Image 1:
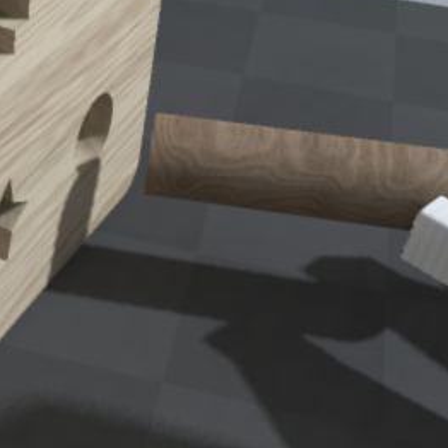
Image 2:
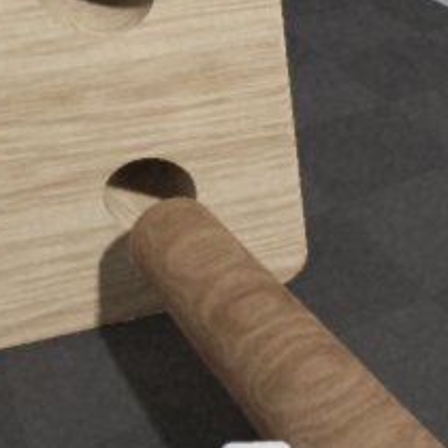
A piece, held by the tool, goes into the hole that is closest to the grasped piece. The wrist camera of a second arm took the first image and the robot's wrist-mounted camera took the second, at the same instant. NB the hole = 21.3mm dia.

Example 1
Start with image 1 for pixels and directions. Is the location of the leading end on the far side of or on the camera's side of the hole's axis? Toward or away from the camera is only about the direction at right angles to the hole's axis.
Far side
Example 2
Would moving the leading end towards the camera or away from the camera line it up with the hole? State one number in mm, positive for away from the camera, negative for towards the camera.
-4
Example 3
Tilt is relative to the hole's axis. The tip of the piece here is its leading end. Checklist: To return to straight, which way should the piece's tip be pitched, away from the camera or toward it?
The tip should be pitched 14° away from the camera.
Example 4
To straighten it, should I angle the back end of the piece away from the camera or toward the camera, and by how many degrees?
Toward the camera, 14 degrees
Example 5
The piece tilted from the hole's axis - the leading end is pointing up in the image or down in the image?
Down
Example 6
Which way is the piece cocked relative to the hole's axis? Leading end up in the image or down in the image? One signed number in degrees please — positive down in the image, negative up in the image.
11
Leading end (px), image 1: (150, 154)
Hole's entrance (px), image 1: (94, 133)
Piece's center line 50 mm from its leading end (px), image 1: (354, 180)
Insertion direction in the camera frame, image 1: [-0.86, -0.36, 0.35]
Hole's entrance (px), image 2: (151, 197)
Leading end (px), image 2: (172, 238)
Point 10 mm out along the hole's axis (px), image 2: (154, 220)
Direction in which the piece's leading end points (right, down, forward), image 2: [-0.60, -0.46, 0.66]
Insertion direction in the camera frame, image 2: [-0.32, -0.57, 0.76]
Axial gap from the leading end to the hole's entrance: 15 mm
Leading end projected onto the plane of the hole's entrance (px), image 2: (166, 203)
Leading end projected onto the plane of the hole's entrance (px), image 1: (98, 136)
